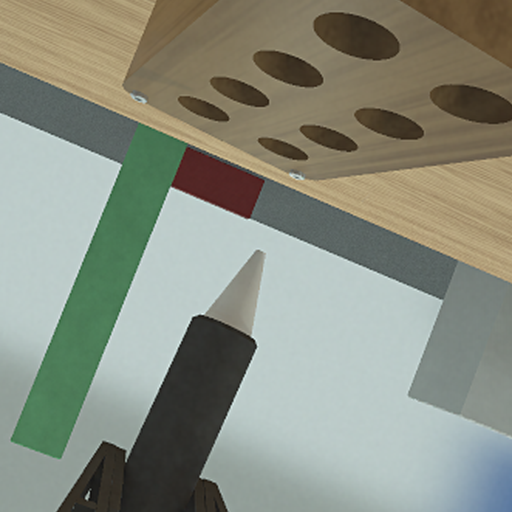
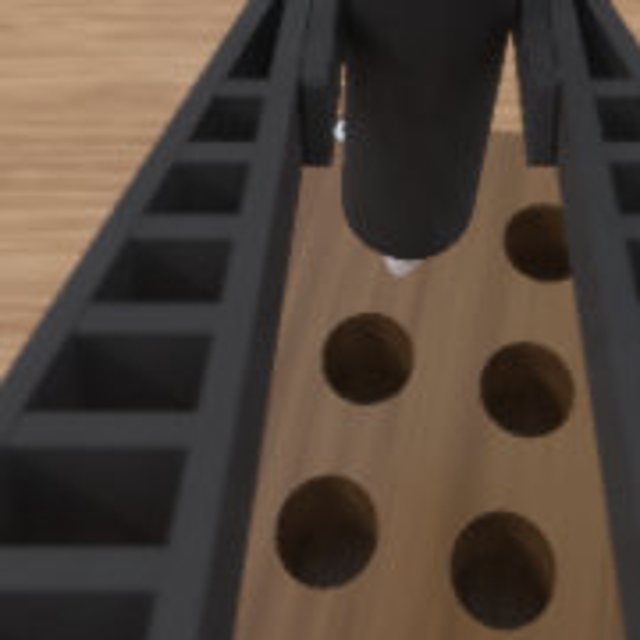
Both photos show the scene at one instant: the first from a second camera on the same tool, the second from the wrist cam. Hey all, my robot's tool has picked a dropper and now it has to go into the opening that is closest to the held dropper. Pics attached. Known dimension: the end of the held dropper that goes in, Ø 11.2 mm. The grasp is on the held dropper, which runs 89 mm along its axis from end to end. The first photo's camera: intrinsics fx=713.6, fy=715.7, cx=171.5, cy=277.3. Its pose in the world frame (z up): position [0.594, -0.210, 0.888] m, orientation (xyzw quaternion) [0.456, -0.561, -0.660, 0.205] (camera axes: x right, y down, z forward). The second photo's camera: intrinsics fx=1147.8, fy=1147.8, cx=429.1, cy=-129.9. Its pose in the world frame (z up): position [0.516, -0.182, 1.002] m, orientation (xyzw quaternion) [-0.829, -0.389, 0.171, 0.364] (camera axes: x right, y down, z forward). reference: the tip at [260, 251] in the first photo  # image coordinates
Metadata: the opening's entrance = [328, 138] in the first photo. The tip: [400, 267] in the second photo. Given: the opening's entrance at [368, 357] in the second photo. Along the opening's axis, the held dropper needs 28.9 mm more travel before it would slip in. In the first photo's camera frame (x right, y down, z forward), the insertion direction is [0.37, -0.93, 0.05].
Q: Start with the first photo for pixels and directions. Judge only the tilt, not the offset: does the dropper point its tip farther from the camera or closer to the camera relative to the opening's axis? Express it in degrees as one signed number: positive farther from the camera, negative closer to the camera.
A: 5

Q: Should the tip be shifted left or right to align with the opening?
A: Right

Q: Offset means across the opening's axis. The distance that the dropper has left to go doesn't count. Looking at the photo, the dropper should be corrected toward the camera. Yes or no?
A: No

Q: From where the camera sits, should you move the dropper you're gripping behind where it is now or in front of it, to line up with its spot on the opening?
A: Behind

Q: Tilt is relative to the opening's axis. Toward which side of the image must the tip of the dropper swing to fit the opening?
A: Left

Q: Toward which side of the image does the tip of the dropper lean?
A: Right
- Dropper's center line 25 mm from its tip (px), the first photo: [212, 358]
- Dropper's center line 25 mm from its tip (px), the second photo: [411, 169]
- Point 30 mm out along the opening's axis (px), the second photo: [359, 249]
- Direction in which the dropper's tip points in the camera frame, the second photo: [-0.07, 0.68, 0.73]
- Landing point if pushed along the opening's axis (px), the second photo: [403, 370]
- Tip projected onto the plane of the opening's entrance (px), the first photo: [309, 127]

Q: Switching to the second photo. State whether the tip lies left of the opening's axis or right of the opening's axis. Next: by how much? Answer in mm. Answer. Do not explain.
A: 4.9 mm right

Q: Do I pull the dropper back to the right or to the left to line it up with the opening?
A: left
